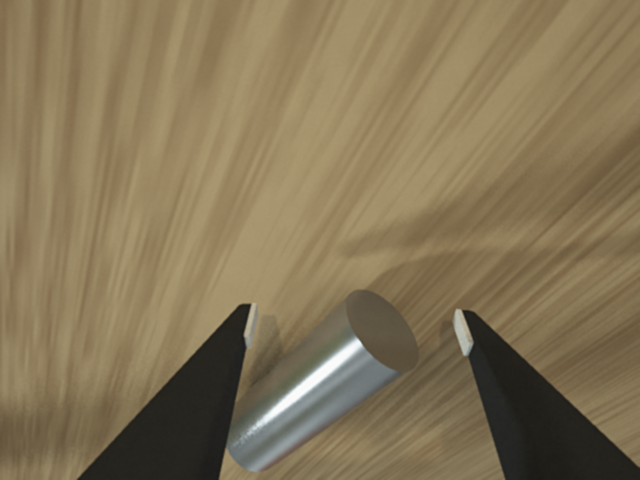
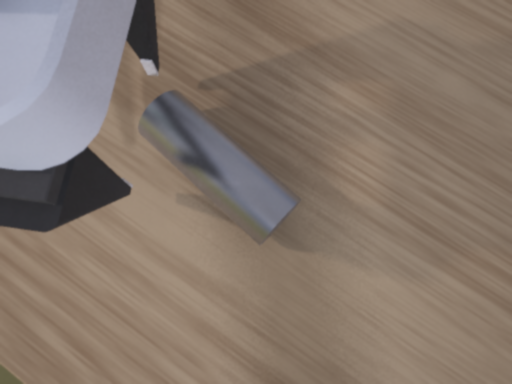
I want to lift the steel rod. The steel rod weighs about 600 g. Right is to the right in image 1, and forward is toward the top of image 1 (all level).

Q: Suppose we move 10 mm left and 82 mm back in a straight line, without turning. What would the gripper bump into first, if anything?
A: The steel rod
